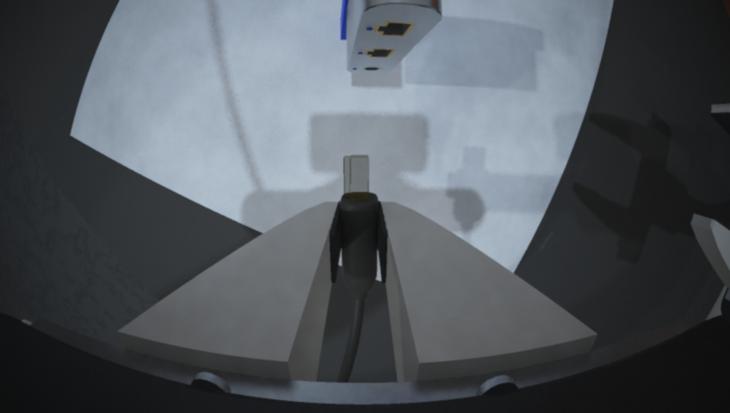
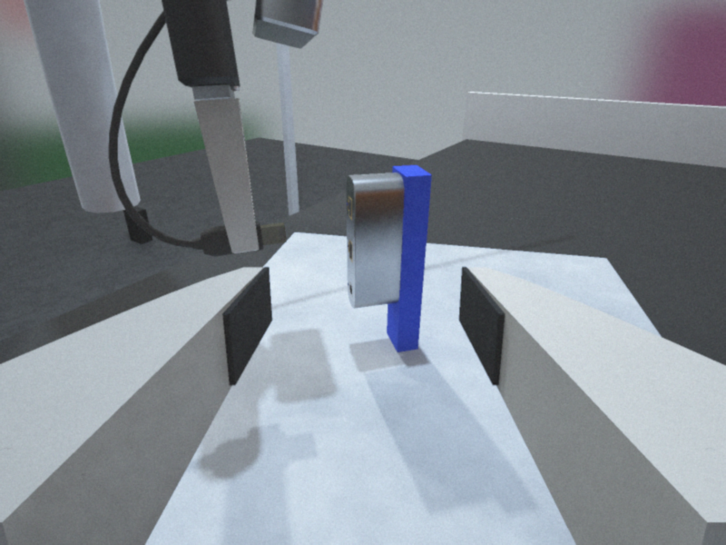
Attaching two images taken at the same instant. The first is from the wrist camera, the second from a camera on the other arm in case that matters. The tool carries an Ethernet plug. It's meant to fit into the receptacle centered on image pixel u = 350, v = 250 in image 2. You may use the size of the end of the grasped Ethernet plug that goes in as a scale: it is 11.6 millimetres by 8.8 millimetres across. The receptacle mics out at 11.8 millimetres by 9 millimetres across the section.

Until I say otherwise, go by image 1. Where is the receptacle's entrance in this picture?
(381, 53)

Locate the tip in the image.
(359, 156)

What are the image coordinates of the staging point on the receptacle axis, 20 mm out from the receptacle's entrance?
(381, 101)

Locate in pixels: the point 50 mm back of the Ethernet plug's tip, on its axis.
(359, 281)

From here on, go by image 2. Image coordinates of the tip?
(285, 232)

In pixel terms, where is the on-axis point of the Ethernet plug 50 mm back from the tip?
(204, 243)

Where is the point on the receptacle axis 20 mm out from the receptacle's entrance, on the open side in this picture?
(321, 253)

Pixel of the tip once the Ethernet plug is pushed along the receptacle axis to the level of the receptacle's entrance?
(347, 227)

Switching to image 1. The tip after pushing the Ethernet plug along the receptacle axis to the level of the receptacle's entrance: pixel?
(358, 43)

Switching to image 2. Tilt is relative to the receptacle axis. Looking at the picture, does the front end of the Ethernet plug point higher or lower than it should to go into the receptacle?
higher

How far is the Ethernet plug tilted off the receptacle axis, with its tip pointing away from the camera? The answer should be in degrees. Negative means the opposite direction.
-1

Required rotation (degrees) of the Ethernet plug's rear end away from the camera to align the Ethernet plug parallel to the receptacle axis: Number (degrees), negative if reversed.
-1

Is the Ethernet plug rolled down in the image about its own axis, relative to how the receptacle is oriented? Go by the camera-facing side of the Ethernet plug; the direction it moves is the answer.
No

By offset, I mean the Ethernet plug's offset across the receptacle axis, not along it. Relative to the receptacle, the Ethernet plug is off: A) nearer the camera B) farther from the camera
B

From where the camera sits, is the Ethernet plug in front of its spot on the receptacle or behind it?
behind

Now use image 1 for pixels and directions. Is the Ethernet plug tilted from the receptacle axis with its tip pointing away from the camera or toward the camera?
Toward

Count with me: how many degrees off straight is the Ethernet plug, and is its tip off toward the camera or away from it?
3 degrees, toward the camera.
